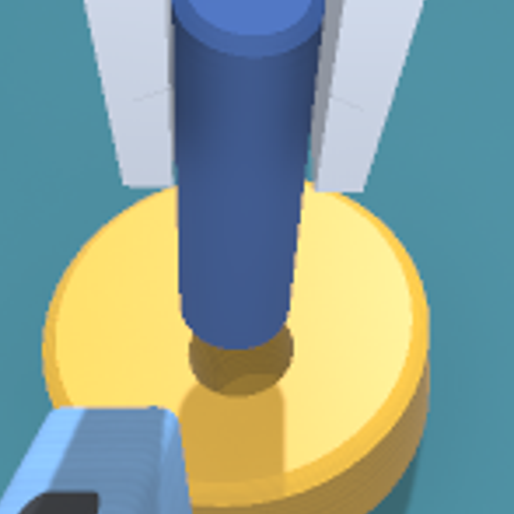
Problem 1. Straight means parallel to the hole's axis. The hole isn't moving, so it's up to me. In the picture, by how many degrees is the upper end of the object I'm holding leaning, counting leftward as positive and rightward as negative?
-8°

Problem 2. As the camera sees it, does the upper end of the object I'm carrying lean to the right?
Yes

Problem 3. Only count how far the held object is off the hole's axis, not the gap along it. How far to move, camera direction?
0.8 mm away from the camera.

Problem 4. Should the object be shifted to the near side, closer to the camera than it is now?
No

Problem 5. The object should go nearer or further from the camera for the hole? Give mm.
Further, 0.8 mm.

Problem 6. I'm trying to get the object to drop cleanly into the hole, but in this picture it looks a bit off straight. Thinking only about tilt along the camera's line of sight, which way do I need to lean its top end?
Away from the camera

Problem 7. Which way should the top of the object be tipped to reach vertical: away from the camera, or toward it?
away

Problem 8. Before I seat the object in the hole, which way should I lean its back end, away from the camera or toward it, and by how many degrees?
Away from the camera, by 3 degrees.
